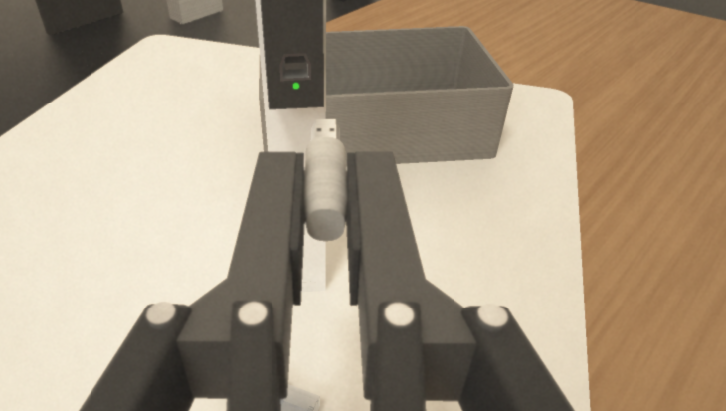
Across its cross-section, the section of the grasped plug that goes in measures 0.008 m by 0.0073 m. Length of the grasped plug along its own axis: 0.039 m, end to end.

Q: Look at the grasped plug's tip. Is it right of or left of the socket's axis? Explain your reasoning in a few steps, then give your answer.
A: Tip at [325, 130], socket at [295, 67]
Gap along the axis ≈ 30.9 mm
Pushed straight in, it lands at [317, 79]
Its miss has a component of 20.2 px right
Scale that way ≈ 3.07 px/mm
Offset = 20.2 / 3.07 = 6.6 mm
Final answer: right

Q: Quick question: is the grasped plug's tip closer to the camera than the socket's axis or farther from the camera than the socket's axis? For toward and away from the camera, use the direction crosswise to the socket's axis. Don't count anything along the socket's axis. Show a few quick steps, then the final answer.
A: Tip at [325, 130], socket at [295, 67]
Gap along the axis ≈ 30.9 mm
Pushed straight in, it lands at [317, 79]
Its miss has a component of 15.1 px farther from the camera
Scale that way ≈ 2.81 px/mm
Offset = 15.1 / 2.81 = 5.4 mm
Final answer: farther

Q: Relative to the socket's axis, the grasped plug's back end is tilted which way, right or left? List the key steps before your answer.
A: Tip at [325, 130]
30 mm back along its center line: [325, 198]
If it were straight, that would be at [336, 197]
The difference has a component of 11.0 px left
At about 4.19 px/mm, that's 11.0 / 4.19 = 2.6 mm
Its back end leans asin(2.6 / 30) = 5° that way, so its tip points right
Final answer: left

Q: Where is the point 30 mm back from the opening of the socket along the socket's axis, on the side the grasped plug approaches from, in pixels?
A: [300, 115]

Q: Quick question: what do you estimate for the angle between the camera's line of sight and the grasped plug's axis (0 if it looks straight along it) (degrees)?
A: 33 deg

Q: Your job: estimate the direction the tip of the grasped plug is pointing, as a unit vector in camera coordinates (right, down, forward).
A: [0.02, -0.63, 0.78]

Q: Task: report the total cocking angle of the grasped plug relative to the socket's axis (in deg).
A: 5 deg
